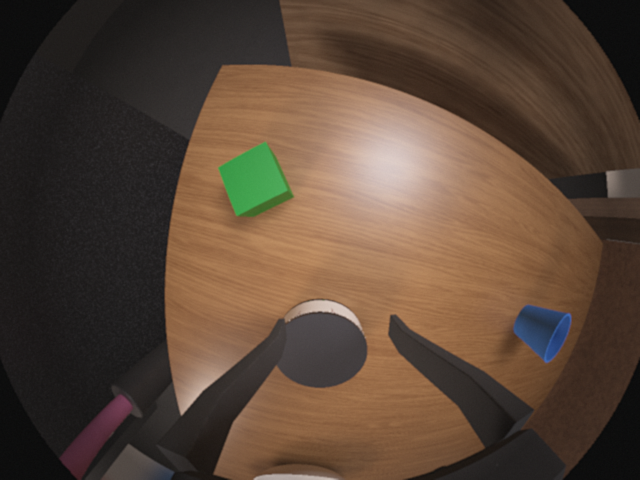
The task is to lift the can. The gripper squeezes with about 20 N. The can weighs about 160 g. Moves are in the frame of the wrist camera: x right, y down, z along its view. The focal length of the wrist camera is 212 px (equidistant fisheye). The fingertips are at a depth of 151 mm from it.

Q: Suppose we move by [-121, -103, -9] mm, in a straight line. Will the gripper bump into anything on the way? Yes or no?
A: No

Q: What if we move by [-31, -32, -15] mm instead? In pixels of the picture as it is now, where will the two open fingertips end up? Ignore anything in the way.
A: [236, 292] and [354, 292]

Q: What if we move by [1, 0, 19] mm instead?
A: [290, 320] and [384, 317]

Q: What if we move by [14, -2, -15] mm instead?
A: [302, 335] and [412, 327]
